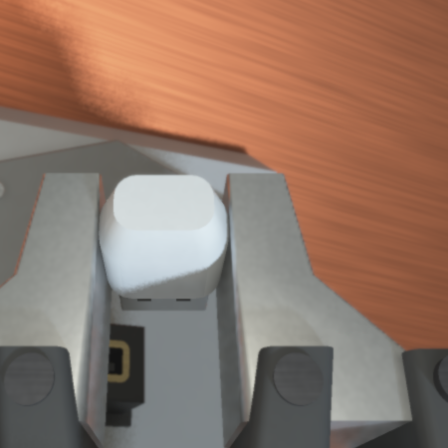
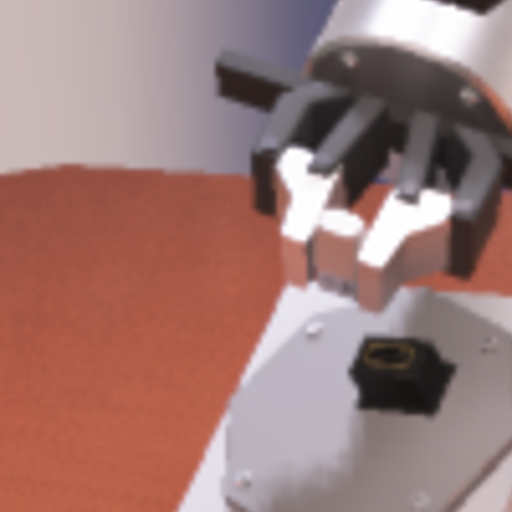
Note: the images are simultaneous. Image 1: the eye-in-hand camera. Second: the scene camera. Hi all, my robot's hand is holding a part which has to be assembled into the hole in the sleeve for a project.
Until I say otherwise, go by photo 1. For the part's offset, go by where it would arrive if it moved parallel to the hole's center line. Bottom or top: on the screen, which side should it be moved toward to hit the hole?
bottom
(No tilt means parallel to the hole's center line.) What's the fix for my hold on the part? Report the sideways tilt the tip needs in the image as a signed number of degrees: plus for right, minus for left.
-22°
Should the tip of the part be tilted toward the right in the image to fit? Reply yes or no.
no
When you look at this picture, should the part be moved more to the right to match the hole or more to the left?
left
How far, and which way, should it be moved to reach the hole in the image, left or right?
1.4 mm left
